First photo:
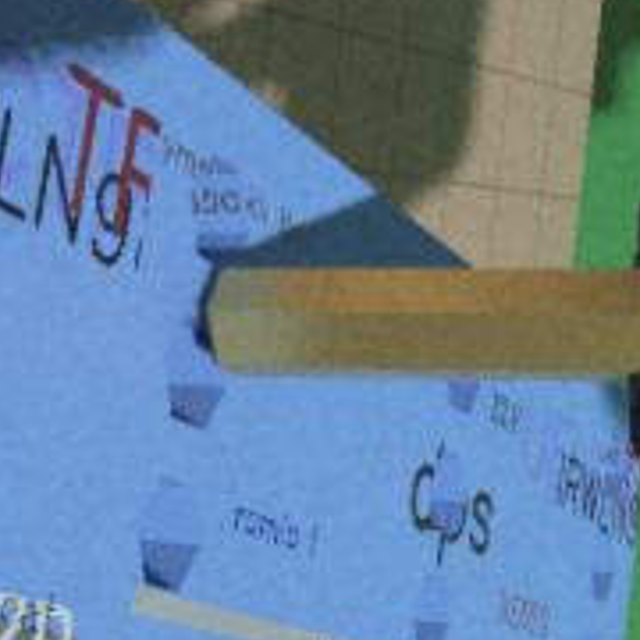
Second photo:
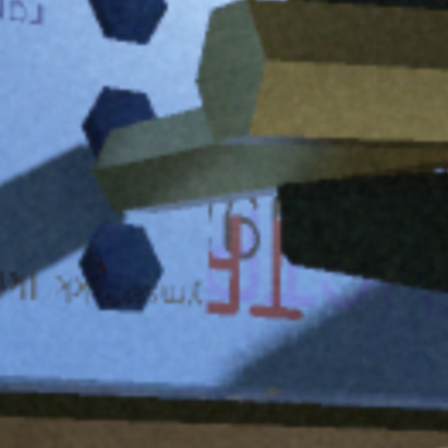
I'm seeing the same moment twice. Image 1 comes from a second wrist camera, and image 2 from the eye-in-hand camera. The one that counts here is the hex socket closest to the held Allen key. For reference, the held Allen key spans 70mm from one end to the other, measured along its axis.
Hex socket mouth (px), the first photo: [196, 372]
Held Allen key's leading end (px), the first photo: [225, 323]
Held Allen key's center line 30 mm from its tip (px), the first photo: [599, 326]
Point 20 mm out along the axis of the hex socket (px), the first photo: [427, 382]
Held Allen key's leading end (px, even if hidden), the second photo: [132, 172]
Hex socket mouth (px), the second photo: [124, 132]
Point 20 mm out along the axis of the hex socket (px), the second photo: [243, 98]
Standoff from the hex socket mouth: 2 mm
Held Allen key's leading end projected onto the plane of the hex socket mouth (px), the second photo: [122, 174]
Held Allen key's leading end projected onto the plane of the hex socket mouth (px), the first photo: [204, 322]
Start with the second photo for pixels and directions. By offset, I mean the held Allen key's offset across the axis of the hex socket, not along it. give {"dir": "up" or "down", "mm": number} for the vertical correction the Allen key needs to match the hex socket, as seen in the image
{"dir": "up", "mm": 4}
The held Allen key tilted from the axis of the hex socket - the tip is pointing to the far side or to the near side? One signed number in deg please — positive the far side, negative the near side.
8
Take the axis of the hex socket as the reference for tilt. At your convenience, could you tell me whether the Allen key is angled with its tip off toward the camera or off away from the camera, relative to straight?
Away
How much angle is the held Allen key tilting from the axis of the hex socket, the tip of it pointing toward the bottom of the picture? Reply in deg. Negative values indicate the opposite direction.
-1
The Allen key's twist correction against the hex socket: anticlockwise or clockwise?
The twist correction is clockwise.
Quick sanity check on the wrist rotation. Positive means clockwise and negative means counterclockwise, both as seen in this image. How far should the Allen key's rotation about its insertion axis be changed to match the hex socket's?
4°
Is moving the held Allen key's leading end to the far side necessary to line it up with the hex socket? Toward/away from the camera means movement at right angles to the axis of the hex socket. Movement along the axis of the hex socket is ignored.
Yes
